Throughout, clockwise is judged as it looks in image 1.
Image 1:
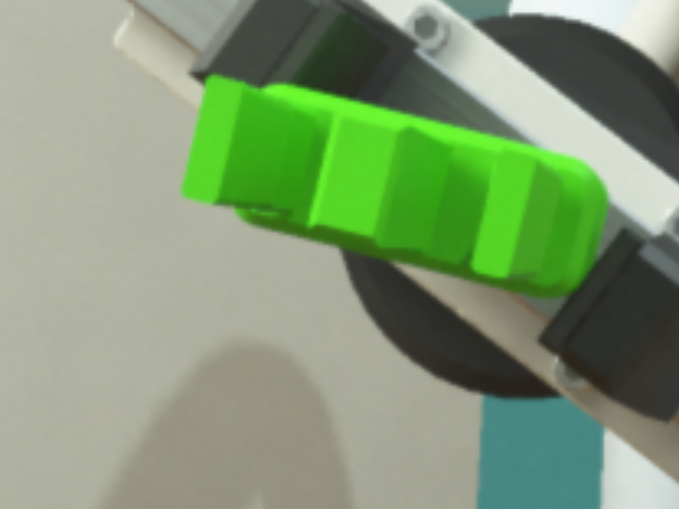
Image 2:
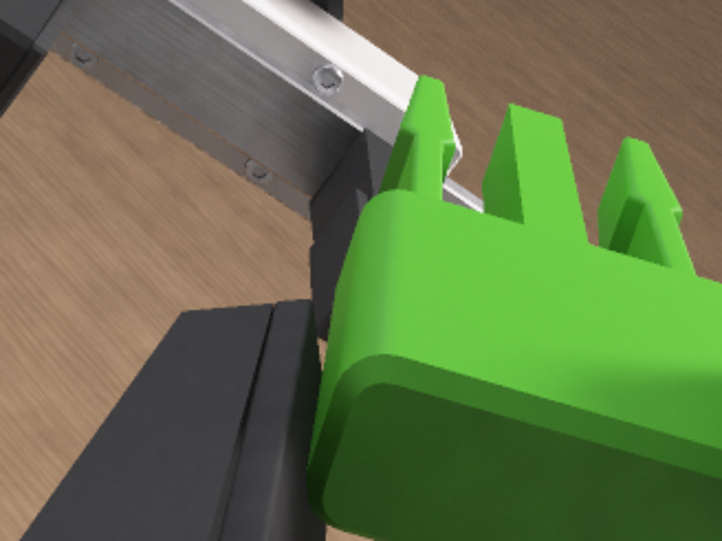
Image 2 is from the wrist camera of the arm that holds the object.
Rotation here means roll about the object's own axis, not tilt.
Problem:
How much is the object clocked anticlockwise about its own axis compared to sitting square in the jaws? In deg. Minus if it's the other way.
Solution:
23.3
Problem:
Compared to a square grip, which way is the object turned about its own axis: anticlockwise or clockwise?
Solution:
anticlockwise
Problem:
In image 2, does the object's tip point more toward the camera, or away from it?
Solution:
away
